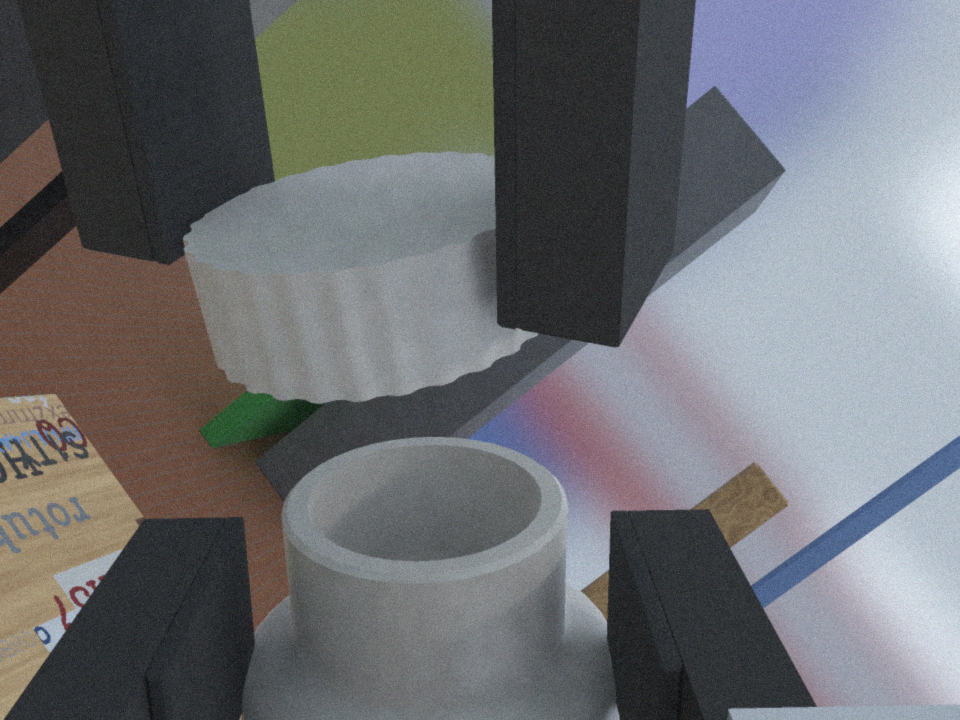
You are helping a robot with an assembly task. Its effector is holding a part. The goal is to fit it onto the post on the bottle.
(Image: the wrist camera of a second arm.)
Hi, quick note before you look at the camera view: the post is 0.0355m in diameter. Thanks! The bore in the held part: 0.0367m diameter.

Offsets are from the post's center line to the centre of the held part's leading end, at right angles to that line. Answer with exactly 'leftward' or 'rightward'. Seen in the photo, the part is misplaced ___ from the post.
leftward

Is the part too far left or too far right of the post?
left

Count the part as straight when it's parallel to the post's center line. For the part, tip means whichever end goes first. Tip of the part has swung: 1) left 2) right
2

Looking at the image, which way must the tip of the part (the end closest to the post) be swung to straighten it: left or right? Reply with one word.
left

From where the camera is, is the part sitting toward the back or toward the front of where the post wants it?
back

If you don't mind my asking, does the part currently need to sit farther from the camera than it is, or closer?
closer

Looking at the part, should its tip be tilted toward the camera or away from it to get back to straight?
toward

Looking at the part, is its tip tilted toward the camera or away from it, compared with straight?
away
